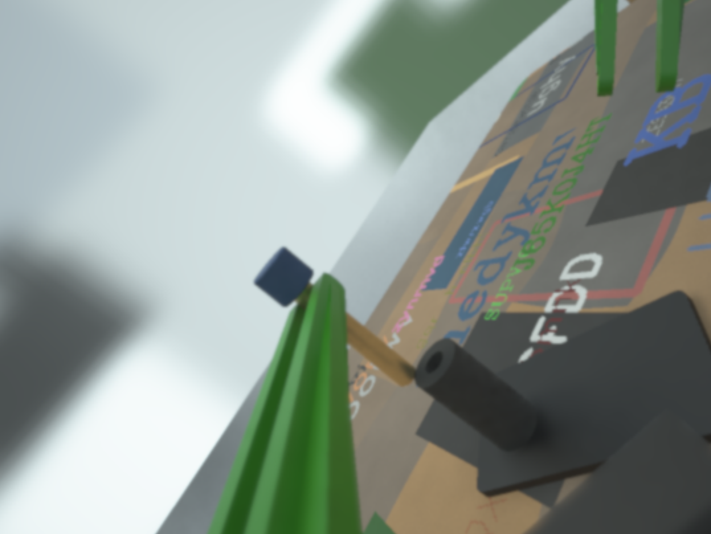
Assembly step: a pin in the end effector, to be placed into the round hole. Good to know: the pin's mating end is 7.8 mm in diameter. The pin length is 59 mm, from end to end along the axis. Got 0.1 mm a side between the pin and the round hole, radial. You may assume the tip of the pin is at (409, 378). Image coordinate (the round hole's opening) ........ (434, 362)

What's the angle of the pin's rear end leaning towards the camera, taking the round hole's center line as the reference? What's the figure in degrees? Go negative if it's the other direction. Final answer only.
+1
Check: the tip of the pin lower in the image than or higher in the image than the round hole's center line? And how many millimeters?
8.8 mm lower
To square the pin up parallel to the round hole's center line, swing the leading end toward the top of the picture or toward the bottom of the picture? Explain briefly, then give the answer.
Leading end at (409, 378)
50 mm back along its center line: (292, 283)
If it were straight, that would be at (288, 286)
The difference has a component of 4.5 px toward the top of the picture
At about 3.3 px/mm, that's 4.5 / 3.3 = 1.4 mm
Its rear end leans asin(1.4 / 50) = 2° that way, so its leading end points toward the bottom of the picture
So: Up
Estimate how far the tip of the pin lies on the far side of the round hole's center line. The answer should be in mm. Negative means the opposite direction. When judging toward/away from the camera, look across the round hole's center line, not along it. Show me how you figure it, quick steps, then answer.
Leading end at (409, 378), round hole at (434, 362)
Gap along the axis ≈ 0.2 mm
Pushed straight in, it lands at (410, 379)
Its miss has a component of 9.9 px further from the camera
Scale that way ≈ 1.47 px/mm
Offset = 9.9 / 1.47 = 6.7 mm
So: +6.7
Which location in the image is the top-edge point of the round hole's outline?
(441, 351)
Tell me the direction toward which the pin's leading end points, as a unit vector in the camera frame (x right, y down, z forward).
[0.75, 0.64, 0.17]
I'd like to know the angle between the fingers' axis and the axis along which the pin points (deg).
90
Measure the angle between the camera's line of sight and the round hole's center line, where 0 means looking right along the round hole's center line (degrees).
63
